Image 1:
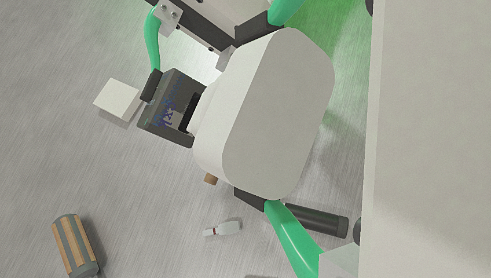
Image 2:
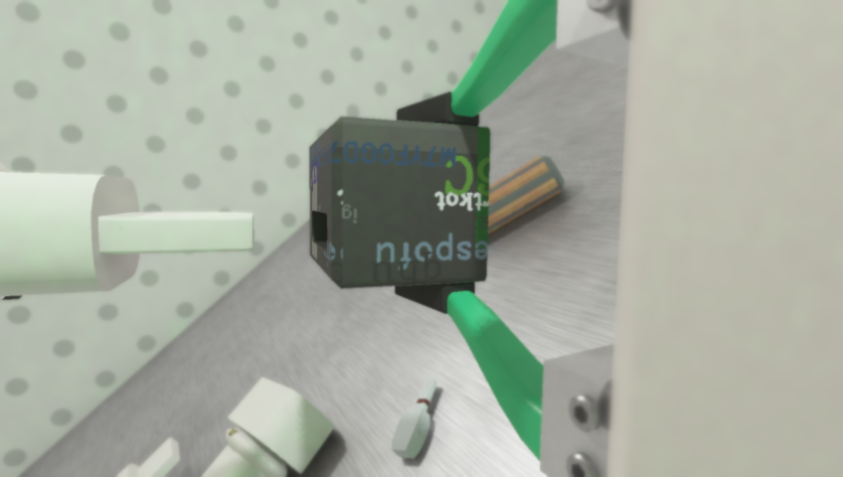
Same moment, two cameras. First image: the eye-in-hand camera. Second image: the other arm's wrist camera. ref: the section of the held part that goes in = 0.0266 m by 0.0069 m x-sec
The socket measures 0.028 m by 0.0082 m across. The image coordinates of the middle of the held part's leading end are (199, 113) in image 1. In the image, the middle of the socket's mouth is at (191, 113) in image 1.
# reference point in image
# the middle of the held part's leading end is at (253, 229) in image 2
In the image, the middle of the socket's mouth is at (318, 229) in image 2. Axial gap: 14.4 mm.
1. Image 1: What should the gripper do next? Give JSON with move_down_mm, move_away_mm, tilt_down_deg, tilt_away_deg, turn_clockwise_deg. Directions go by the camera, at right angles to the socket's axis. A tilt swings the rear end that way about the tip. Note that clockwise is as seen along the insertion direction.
{"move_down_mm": 0.2, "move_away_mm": -0.1, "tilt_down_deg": 0, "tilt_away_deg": 0, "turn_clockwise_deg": 0}
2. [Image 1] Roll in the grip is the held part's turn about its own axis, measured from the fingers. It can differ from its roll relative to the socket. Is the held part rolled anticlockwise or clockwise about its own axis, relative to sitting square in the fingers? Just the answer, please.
clockwise
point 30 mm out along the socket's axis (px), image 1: (208, 113)
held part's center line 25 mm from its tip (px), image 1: (215, 113)
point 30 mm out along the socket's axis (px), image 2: (175, 230)
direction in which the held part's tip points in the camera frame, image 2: [0.94, -0.01, 0.33]
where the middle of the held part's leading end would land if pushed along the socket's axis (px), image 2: (318, 229)
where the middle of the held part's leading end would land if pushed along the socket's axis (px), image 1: (191, 112)
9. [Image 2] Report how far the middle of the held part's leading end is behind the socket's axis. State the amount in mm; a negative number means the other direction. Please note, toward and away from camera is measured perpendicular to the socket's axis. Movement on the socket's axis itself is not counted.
0
